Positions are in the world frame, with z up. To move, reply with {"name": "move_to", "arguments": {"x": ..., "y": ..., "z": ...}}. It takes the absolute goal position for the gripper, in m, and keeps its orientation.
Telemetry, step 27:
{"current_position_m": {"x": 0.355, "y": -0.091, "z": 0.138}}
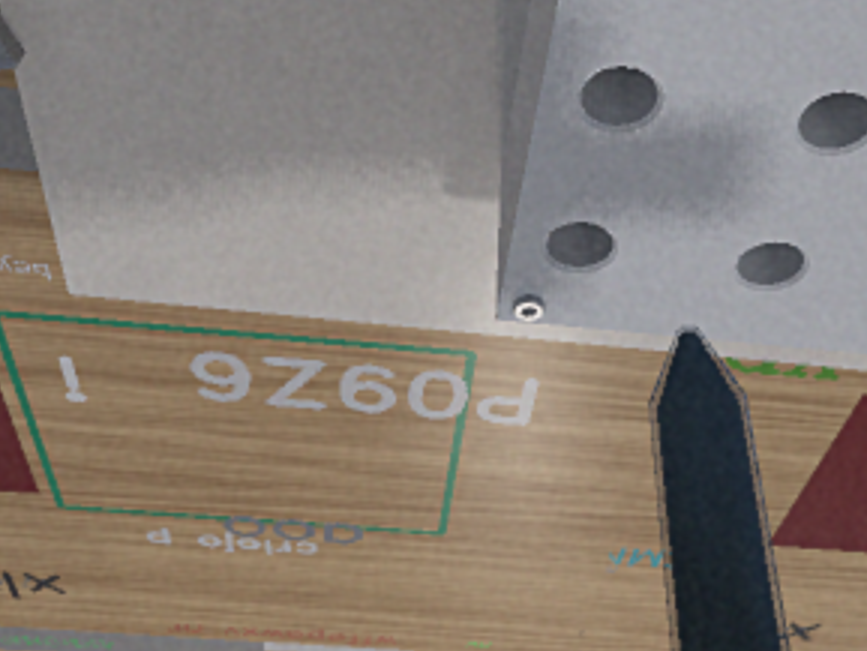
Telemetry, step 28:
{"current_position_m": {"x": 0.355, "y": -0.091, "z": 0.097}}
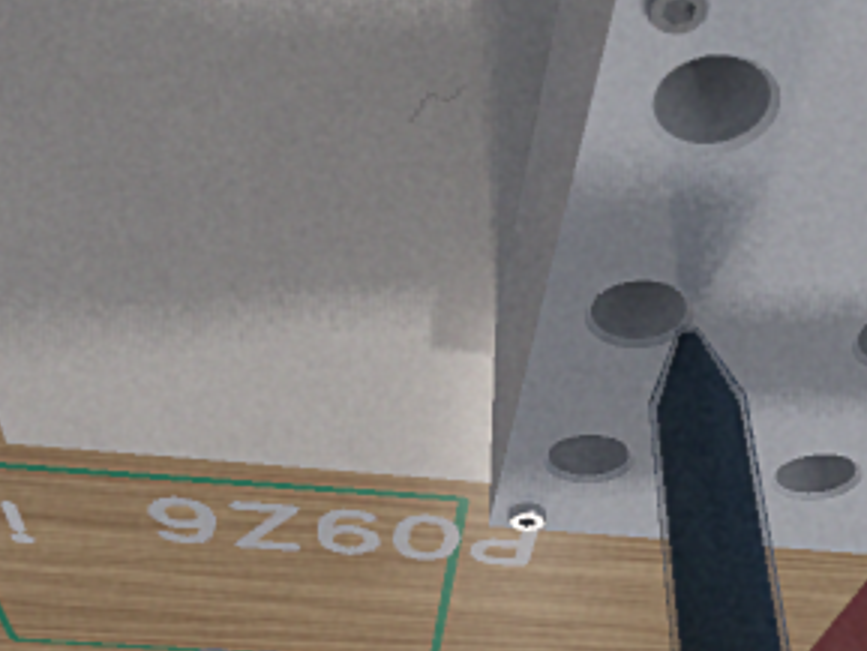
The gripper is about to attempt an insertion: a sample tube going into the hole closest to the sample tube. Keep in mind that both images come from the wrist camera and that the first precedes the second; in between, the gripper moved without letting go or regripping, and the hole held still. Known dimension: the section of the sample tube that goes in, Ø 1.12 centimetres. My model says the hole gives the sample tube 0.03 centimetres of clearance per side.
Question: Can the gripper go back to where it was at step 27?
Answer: {"name": "move_to", "arguments": {"x": 0.355, "y": -0.091, "z": 0.138}}
